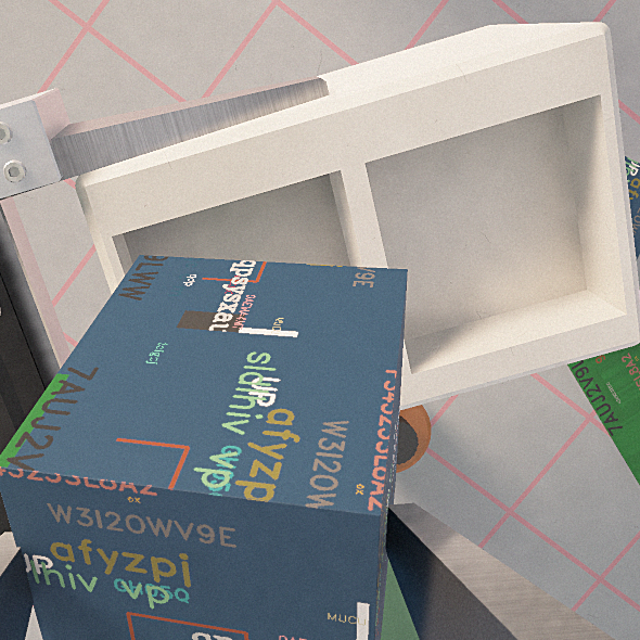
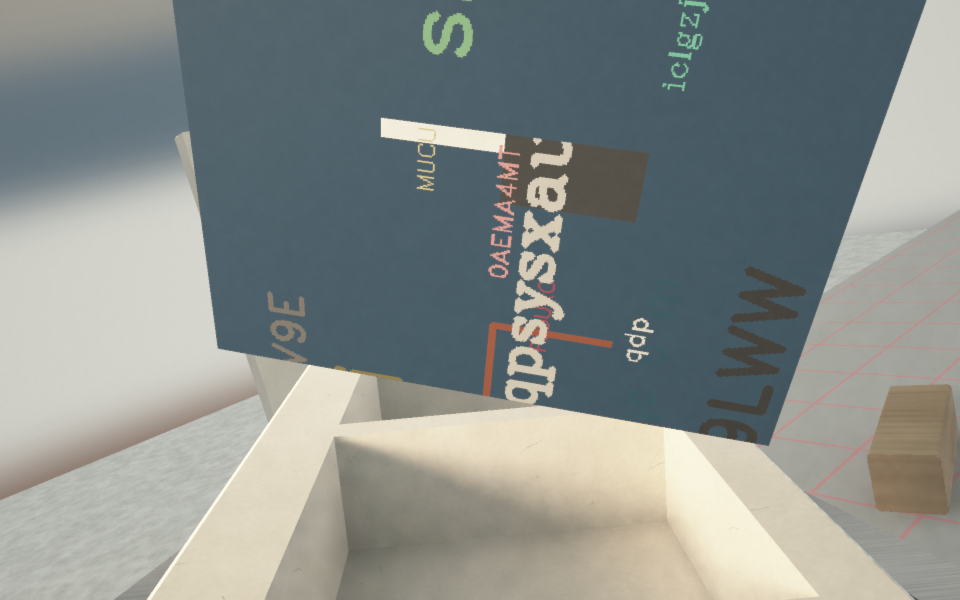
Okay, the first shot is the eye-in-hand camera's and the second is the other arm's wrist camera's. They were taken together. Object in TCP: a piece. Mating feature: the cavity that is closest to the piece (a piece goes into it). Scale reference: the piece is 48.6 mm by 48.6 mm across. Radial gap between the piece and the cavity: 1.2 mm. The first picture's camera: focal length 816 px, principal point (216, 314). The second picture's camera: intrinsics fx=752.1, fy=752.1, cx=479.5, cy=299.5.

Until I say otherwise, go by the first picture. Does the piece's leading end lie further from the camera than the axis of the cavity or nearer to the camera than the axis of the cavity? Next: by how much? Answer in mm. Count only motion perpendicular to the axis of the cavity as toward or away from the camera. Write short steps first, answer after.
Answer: The first picture: leading end at (273, 372), cavity at (255, 311)
The second picture: leading end at (520, 268), cavity at (511, 494)
Let g be the gap along the axis, d the offset away from the first picture's camera, and s the offset to the right in the first picture
s ≈ -0.1 mm
In the first picture it looks 12.3 mm out along the axis: 0.34 g + 0.94 d = 12.3
In the second picture it looks 24.9 mm out along the axis: 0.9 g + 0.02 d + 0.43 s = 24.9
Solving: g = 27.6 mm, d = 3.1 mm
So: Further, 3.1 mm
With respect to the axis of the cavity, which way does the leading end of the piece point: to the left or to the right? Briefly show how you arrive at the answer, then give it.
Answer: Leading end at (273, 372)
50 mm back along its center line: (208, 573)
If it were straight, that would be at (315, 516)
The difference has a component of 121.9 px to the left
At about 7.12 px/mm, that's 121.9 / 7.12 = 17.1 mm
Its rear end leans asin(17.1 / 50) = 20° that way, so its leading end points to the right
So: Right
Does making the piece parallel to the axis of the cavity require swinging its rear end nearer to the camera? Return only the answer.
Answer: Yes
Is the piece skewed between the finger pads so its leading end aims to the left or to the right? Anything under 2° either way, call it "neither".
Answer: Right
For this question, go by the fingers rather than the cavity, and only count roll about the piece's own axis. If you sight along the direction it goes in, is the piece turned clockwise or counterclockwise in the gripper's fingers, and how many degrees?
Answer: Counterclockwise, 2 degrees
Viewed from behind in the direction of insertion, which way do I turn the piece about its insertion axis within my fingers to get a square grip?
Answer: Clockwise
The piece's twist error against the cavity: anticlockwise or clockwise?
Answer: The twist error is clockwise.
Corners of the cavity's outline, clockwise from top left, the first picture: (111, 236), (340, 169), (389, 380), (179, 438)
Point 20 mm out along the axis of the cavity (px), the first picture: (265, 343)
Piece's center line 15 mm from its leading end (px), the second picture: (534, 141)
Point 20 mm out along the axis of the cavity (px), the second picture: (497, 335)
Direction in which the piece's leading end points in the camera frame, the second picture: [-0.07, 0.86, 0.51]
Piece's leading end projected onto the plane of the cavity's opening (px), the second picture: (537, 492)
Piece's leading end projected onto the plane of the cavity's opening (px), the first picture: (259, 324)
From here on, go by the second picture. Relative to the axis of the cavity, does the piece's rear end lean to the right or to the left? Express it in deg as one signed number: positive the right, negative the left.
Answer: 9
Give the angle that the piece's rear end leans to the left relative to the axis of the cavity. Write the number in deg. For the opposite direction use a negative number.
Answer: -9
